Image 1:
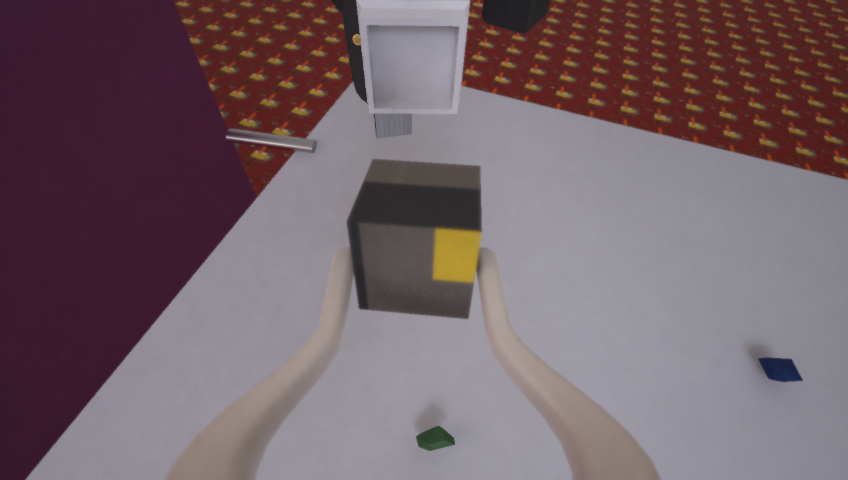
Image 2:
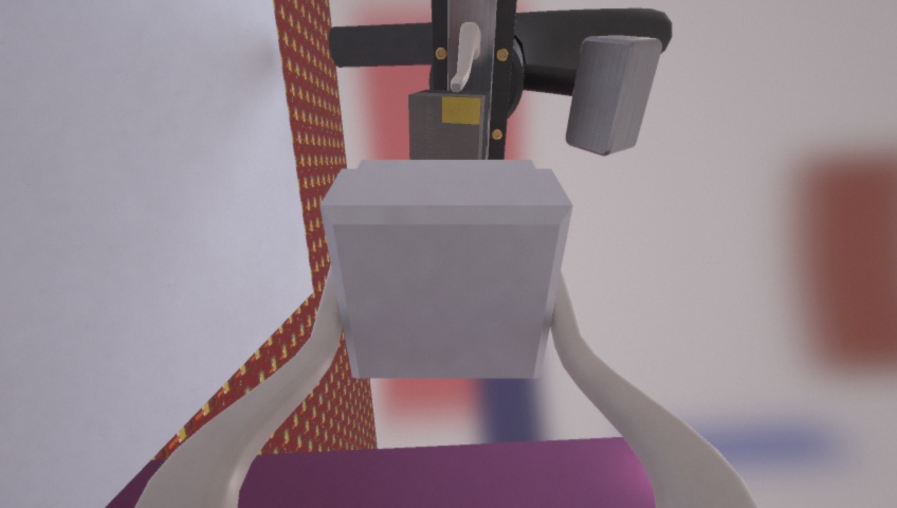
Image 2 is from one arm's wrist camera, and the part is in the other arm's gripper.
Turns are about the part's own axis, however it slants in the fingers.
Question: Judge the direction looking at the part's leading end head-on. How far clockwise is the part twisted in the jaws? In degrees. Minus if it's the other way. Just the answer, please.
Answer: 0
